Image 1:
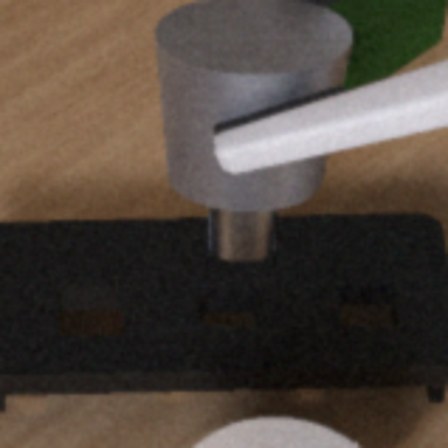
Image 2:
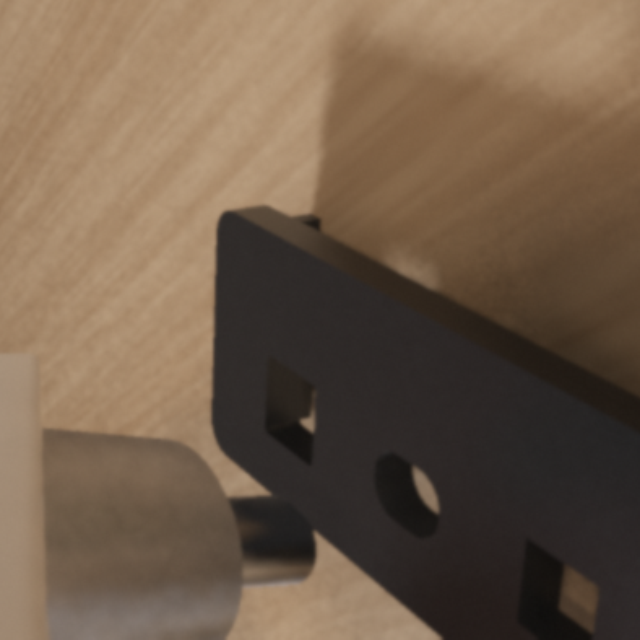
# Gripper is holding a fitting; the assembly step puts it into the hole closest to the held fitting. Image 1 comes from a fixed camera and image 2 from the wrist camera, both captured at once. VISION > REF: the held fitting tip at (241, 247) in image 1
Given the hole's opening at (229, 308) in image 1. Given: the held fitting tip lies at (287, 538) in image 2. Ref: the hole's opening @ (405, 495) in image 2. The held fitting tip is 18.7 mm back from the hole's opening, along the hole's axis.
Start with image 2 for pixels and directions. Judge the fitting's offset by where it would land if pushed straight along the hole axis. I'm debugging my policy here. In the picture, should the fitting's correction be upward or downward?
Upward

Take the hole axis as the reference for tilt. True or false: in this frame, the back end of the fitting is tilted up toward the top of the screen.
True

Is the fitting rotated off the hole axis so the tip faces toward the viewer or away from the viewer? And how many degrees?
7° away

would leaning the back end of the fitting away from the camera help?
yes

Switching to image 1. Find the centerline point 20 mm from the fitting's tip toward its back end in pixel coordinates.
(246, 158)

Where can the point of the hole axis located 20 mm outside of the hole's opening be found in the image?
(235, 238)

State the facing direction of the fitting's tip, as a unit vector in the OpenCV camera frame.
[0.01, 0.74, 0.67]

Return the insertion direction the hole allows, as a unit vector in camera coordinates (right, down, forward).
[0.00, 0.59, 0.81]

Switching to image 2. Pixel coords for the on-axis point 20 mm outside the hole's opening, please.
(274, 528)

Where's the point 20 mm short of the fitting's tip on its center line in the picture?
(149, 545)

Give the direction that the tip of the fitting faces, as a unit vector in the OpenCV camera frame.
[0.90, 0.05, 0.44]

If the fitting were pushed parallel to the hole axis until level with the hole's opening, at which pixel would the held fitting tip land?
(410, 506)

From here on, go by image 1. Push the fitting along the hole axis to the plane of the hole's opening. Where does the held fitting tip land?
(235, 312)
